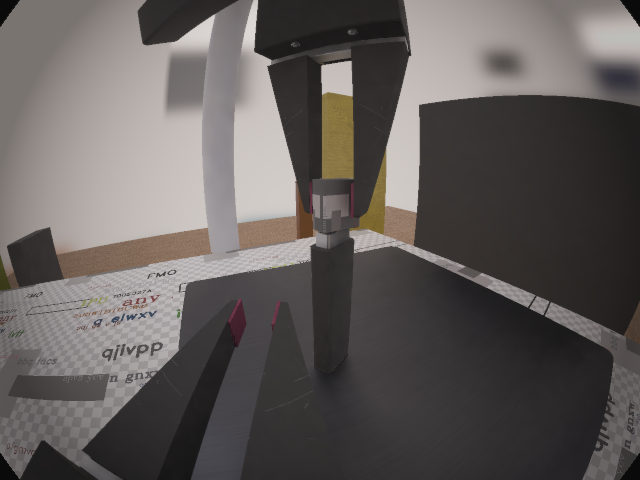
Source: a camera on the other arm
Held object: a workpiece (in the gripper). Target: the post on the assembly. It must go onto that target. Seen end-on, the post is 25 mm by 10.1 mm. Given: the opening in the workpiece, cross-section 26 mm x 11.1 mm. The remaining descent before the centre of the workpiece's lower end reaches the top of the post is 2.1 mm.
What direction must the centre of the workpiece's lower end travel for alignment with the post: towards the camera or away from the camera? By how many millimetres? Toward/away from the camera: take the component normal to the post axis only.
Can't tell exactly from this view: probably between 4.0 mm towards and 7.0 mm away. A closer look or another angle would help.
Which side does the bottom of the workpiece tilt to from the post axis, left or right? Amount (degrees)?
0 degrees
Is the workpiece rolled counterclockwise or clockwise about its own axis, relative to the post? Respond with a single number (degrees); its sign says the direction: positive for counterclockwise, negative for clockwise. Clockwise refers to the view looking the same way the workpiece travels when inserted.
-21
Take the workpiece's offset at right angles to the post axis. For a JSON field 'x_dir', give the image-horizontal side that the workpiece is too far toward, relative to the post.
right
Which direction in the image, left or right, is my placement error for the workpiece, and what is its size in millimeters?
Right, 2.0 mm
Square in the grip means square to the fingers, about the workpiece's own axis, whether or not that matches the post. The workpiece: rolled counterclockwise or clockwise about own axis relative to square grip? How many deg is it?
Clockwise, 31 degrees
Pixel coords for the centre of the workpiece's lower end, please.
[336, 227]
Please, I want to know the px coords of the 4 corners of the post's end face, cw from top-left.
[314, 232], [337, 224], [350, 226], [328, 235]
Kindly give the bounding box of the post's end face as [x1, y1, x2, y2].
[314, 224, 350, 235]
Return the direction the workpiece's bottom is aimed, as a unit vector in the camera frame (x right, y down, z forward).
[0.00, 0.95, 0.31]
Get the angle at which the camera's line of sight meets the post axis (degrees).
75 degrees
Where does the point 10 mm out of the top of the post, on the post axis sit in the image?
[333, 213]
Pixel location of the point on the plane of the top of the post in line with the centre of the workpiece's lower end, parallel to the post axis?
[336, 230]
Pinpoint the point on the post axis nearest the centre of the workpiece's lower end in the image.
[333, 226]
